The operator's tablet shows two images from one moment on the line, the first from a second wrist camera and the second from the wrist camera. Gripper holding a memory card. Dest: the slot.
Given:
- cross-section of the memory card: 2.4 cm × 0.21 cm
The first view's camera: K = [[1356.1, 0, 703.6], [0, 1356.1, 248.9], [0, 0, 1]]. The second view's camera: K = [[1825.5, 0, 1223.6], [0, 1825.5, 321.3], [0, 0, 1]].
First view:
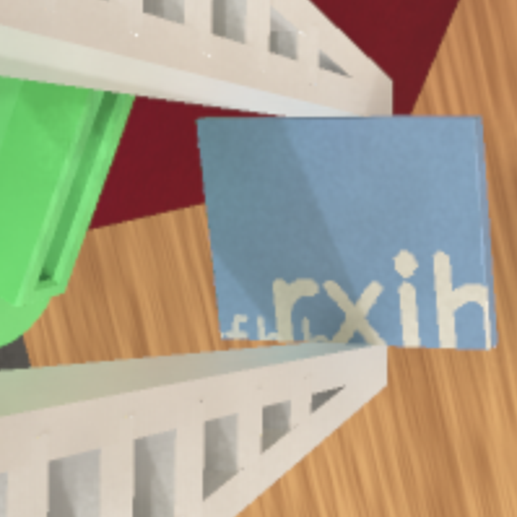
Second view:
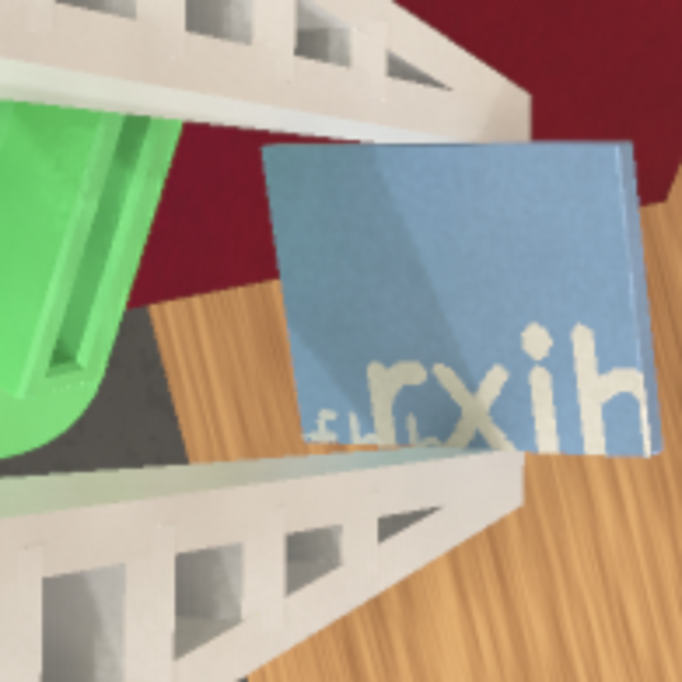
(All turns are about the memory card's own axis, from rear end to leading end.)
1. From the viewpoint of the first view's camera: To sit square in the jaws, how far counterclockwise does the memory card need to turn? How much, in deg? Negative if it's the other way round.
-12

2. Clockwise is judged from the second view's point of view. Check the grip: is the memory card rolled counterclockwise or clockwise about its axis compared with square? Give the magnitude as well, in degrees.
counterclockwise, 12 degrees

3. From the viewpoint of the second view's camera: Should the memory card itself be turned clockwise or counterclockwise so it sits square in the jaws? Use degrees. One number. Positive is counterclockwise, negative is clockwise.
-12
